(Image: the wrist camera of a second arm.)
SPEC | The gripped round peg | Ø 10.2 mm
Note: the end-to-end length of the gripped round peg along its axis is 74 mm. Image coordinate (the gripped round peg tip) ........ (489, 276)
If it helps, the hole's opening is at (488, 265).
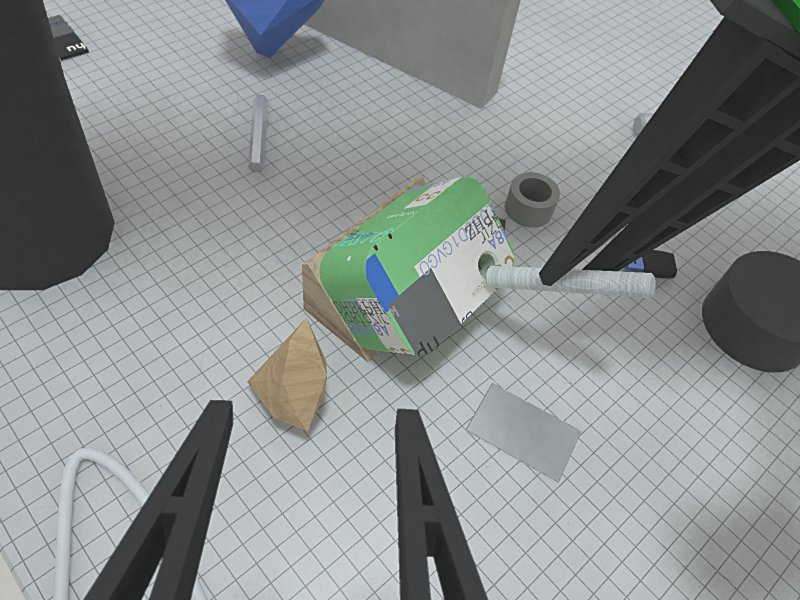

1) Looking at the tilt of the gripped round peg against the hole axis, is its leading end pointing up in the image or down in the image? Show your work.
Leading end at (489, 276)
50 mm back along its center line: (594, 282)
If it were straight, that would be at (575, 272)
The difference has a component of 10.9 px down in the image
At about 2.39 px/mm, that's 10.9 / 2.39 = 4.6 mm
Its rear end leans asin(4.6 / 50) = 5° that way, so its leading end points up in the image
=> Up
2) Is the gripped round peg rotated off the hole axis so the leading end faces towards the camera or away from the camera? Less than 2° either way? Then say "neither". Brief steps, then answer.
If it were straight, the gripped round peg would be seen about 44° from end-on
It's seen about 63° from end-on
Its rear end leans 63 - 44 = 19° away from the camera, so its leading end points towards the camera
=> Towards
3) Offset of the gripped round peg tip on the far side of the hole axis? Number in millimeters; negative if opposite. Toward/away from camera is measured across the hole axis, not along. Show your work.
Leading end at (489, 276), hole at (488, 265)
Gap along the axis ≈ 1.5 mm
Pushed straight in, it lands at (487, 276)
Its miss has a component of 1.9 px towards the camera
Scale that way ≈ 1.53 px/mm
Offset = 1.9 / 1.53 = 1.2 mm
=> -1.2
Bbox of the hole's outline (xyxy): [479, 253, 497, 277]
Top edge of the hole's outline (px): (488, 253)
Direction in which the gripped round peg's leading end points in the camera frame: [-0.82, -0.07, 0.57]
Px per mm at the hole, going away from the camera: 1.5
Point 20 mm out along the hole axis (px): (519, 263)
